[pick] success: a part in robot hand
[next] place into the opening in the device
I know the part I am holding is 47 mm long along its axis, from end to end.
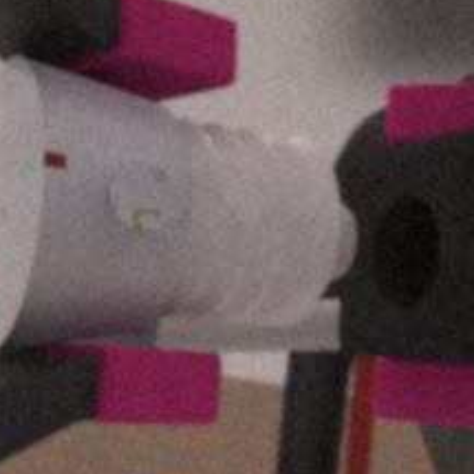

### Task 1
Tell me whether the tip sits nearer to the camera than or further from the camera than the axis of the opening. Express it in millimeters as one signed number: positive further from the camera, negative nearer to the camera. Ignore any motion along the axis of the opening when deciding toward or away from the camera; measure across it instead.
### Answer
+7

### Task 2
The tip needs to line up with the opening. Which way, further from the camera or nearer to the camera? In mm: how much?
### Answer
nearer, 7 mm

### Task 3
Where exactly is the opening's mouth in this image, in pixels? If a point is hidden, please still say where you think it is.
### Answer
(404, 252)

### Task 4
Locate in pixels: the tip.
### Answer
(336, 241)

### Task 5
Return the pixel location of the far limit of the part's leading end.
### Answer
(317, 239)

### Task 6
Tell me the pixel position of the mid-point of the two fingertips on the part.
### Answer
(173, 222)

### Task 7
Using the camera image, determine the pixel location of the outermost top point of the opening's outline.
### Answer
(411, 195)

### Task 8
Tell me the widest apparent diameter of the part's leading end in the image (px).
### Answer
73 px

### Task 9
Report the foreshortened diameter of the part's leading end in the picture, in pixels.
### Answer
39 px

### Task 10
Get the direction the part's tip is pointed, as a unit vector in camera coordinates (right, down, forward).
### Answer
[0.96, 0.06, 0.28]

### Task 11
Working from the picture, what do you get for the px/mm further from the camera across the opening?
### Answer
4.5

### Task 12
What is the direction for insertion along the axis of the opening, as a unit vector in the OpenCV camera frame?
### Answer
[0.96, 0.06, 0.28]

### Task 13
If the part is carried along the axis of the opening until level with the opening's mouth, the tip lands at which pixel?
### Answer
(374, 246)
